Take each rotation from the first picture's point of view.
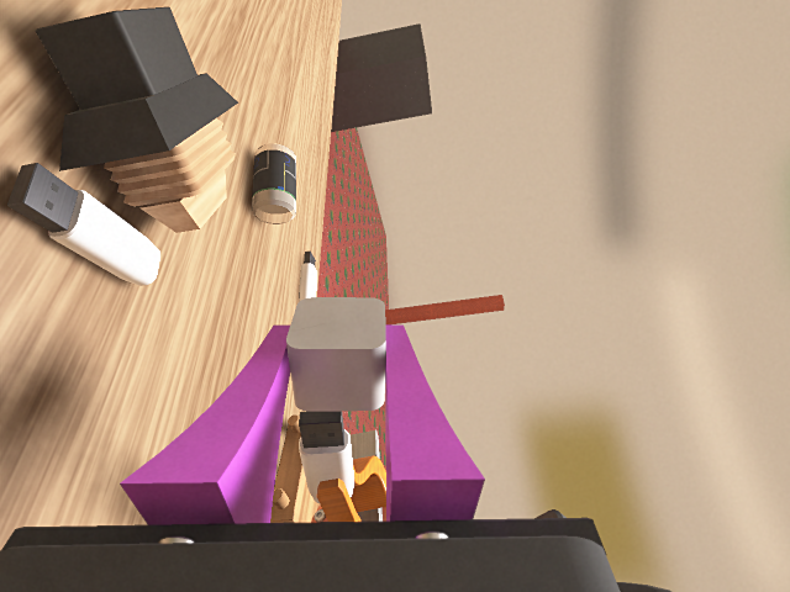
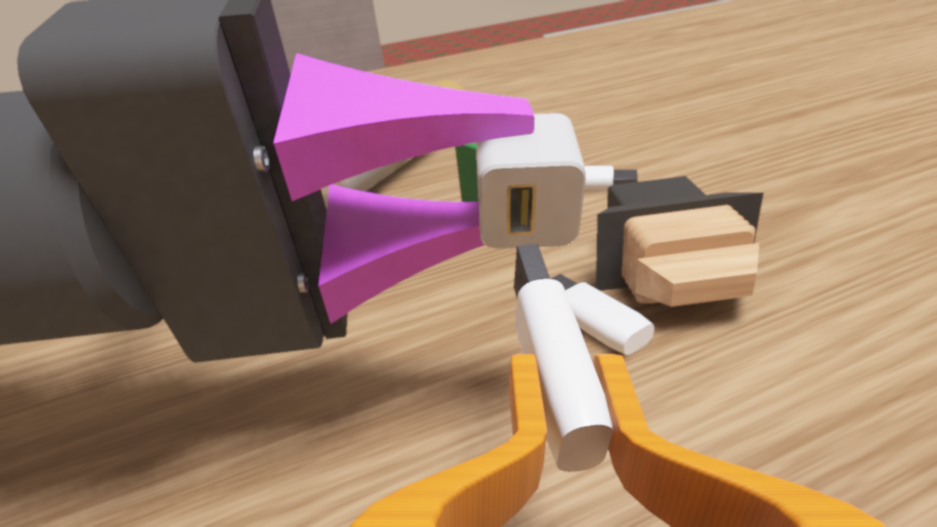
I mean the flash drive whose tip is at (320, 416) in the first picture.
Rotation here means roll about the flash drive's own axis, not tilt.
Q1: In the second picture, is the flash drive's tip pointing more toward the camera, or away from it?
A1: Away
